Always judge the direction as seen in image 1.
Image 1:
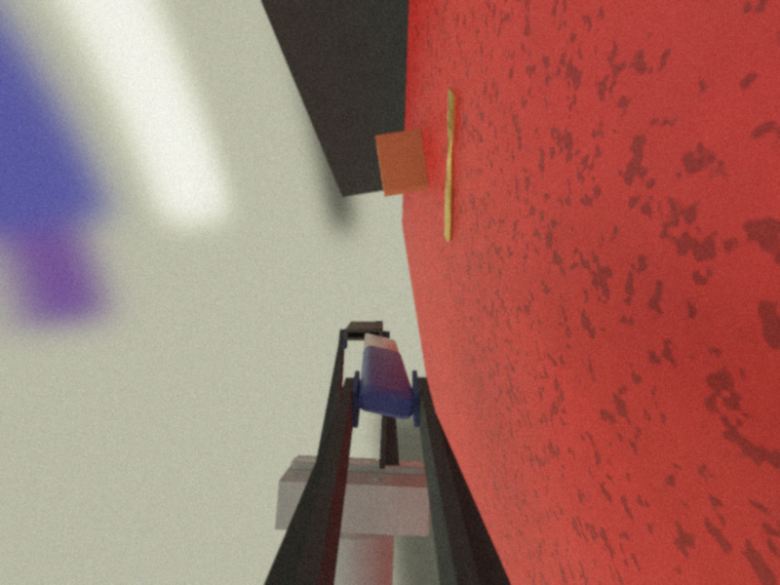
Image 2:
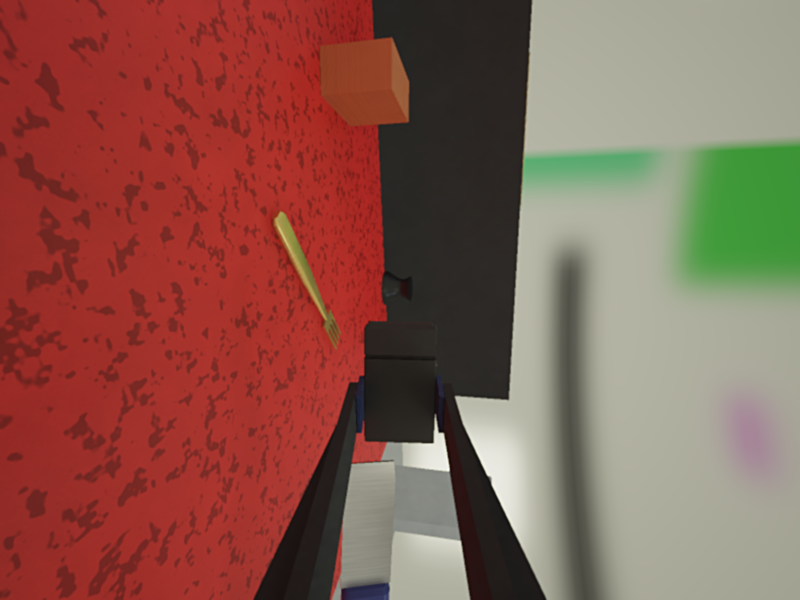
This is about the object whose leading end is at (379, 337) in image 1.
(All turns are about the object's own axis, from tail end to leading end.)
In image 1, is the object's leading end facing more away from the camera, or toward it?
Away
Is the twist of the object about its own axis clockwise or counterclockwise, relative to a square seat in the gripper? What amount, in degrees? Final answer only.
Clockwise, 14 deg
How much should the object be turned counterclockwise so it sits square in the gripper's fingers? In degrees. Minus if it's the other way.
14
